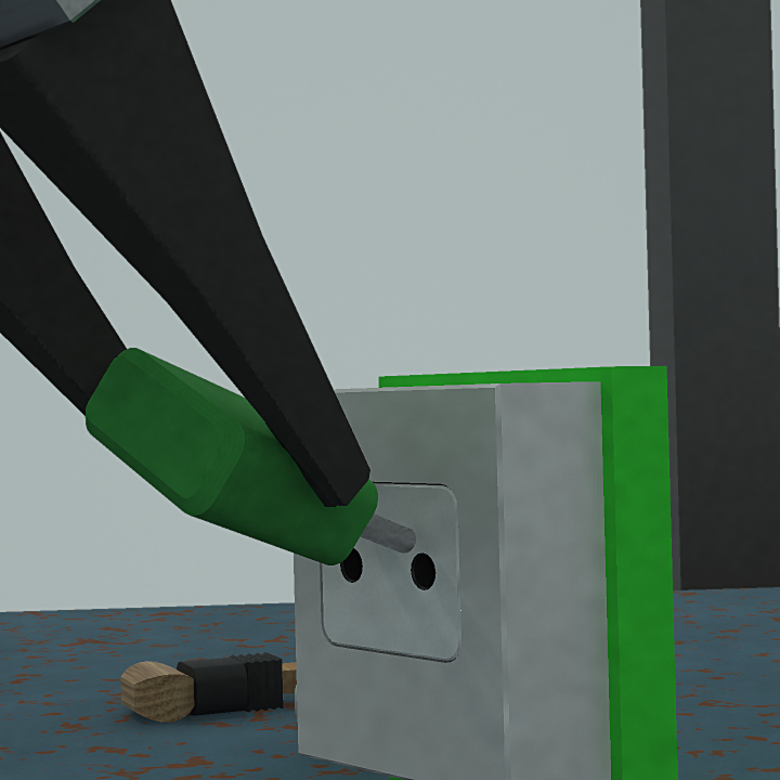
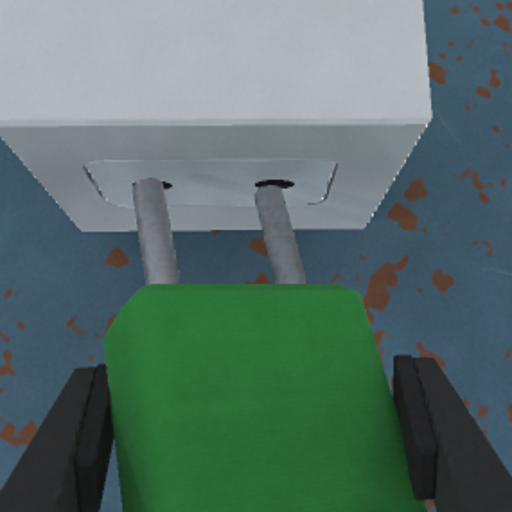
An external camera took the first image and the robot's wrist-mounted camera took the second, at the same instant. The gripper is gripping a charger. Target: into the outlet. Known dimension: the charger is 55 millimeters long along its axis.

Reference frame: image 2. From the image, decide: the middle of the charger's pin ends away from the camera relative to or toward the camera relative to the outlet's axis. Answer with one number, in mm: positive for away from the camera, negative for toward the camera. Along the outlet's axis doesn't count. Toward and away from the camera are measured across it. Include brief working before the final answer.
Image 2: tip at [209, 188], outlet at [213, 185]
Image 1: tip at [371, 515], outlet at [386, 568]
Let g be the gap along the axis, d the offset away from image 2's camera, and s the offset to the right in image 2
s ≈ -0.6 mm
In image 2 it looks 0.4 mm out along the axis: 0.97 g + 0.24 d = 0.4
In image 1 it looks -9.3 mm across the axis (down is positive): 0.99 d + 0.17 s = -9.3
Solving: g = 2.7 mm, d = -9.3 mm
So: -9.3

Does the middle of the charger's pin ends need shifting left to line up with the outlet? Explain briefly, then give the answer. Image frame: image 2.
Tip at [209, 188], outlet at [213, 185]
Gap along the axis ≈ 2.8 mm
Pushed straight in, it lands at [209, 169]
Its miss has a component of 4.3 px left
Scale that way ≈ 6.64 px/mm
Offset = 4.3 / 6.64 = 0.6 mm
So: no

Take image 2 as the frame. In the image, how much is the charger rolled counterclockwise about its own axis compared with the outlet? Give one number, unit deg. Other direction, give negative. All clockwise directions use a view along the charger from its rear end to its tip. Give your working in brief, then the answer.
Across its tip, its midline runs from [133, 184] to [279, 191]
Matched to the outlet, that would run from [129, 204] to [286, 172]
So it's rolled about 25° clockwise
So: -25

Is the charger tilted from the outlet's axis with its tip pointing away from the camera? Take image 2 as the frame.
yes

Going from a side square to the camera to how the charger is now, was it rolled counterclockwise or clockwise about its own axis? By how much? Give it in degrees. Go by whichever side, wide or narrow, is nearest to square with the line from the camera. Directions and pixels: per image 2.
clockwise, 28°

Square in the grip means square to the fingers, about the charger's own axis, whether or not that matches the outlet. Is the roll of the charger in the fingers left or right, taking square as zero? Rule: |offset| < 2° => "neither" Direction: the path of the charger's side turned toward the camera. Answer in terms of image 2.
right

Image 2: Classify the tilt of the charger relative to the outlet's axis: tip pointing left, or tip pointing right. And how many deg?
left, 11°

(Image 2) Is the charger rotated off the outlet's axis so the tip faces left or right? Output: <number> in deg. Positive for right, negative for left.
-11

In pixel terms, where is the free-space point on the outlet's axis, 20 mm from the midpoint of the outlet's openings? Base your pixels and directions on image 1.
[294, 578]

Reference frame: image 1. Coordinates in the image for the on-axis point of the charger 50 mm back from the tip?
[174, 433]

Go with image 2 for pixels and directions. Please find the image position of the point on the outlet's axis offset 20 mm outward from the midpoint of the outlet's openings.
[212, 317]

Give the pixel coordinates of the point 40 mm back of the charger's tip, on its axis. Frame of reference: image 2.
[269, 471]

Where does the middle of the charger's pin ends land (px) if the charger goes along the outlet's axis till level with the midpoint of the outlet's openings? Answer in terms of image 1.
[383, 514]

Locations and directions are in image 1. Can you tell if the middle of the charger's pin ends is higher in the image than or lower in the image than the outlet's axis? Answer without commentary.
higher

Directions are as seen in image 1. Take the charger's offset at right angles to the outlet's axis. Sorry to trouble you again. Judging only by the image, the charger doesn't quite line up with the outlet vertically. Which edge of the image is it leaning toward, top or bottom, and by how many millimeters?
Top, 9.3 mm

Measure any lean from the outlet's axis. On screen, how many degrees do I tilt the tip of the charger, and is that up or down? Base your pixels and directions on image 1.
17°, up

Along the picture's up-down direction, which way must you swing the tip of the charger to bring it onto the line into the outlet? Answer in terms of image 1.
Upward
